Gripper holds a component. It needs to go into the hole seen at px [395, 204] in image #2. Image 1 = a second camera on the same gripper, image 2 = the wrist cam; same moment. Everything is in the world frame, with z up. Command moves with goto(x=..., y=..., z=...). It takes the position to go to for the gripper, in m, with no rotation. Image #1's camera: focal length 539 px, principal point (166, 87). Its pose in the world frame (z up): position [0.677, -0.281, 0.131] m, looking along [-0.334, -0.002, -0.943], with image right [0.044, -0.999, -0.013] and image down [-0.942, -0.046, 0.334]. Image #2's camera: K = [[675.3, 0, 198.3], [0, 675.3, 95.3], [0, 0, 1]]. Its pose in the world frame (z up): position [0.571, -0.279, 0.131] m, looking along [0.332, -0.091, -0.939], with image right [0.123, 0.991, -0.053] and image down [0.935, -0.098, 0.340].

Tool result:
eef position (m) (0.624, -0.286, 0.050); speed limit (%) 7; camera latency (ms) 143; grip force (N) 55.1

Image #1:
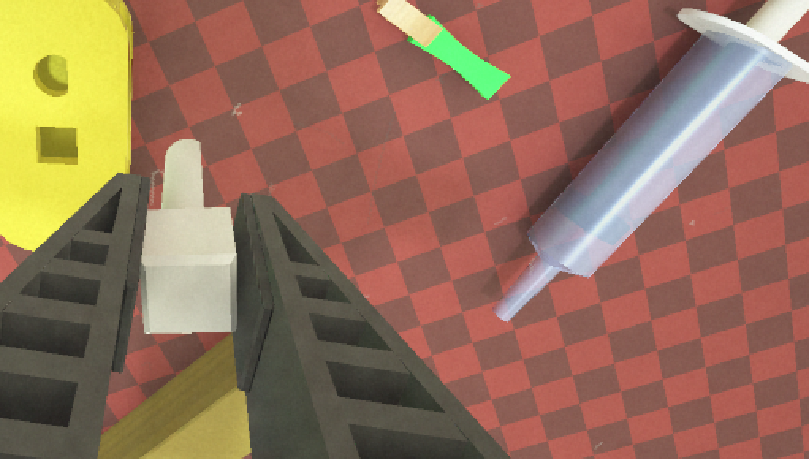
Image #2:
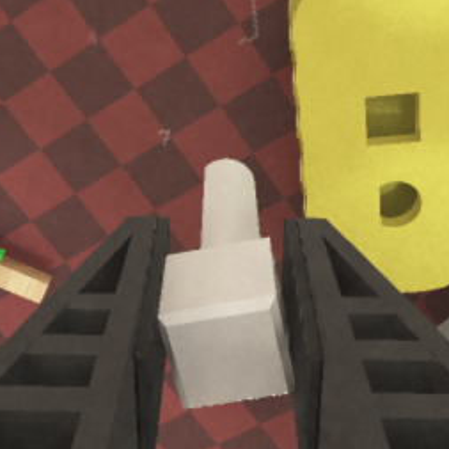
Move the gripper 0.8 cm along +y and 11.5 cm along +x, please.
goto(x=0.739, y=-0.278, z=0.050)
